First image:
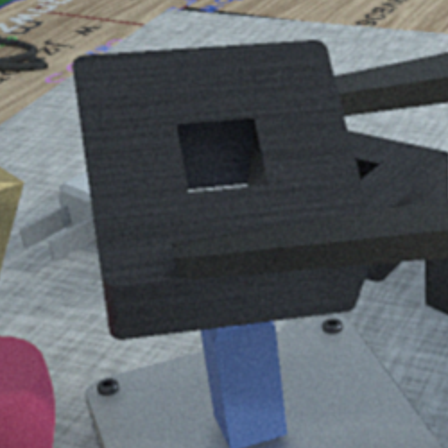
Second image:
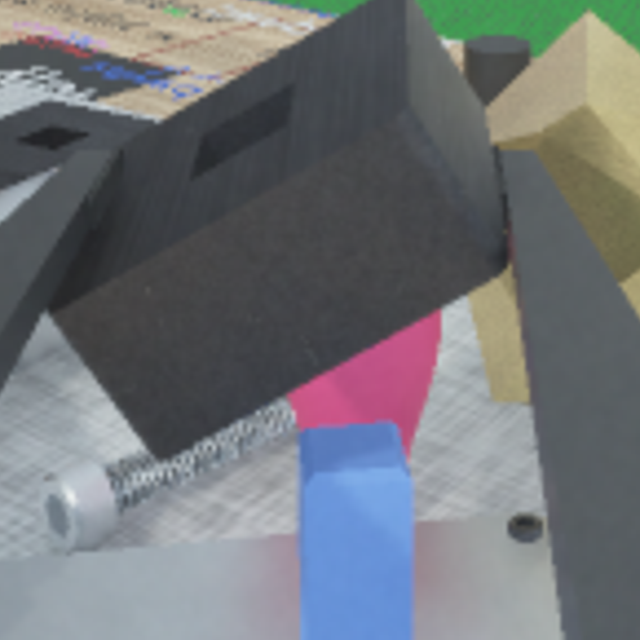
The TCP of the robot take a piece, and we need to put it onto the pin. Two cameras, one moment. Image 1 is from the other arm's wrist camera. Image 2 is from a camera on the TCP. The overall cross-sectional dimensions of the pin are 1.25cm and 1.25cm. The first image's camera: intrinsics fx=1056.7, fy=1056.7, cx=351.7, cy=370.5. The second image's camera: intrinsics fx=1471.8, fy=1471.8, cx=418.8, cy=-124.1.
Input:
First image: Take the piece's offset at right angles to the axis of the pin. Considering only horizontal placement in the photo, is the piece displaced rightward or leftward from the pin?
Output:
It's displaced leftward.
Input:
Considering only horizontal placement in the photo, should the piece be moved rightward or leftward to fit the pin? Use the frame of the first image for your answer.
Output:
It should be moved rightward.
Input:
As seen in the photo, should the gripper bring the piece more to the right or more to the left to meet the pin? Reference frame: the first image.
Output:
It should bring it more to the right.
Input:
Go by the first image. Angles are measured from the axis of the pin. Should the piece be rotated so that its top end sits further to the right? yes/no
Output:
no
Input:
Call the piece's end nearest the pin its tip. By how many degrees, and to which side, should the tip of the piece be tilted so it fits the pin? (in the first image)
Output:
6° to the right
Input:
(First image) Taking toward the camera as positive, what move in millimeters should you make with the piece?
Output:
-1.7 mm
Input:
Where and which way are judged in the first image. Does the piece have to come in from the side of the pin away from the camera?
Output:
No
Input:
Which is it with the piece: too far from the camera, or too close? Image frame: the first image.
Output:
Too close to the camera, 1.7 mm.
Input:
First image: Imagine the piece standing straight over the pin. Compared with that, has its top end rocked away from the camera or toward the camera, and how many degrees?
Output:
Toward the camera, 31 degrees.
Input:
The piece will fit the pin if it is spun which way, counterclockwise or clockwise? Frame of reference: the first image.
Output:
counterclockwise
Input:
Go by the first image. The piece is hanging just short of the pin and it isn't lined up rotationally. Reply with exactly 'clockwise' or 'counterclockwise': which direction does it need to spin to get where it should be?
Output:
counterclockwise
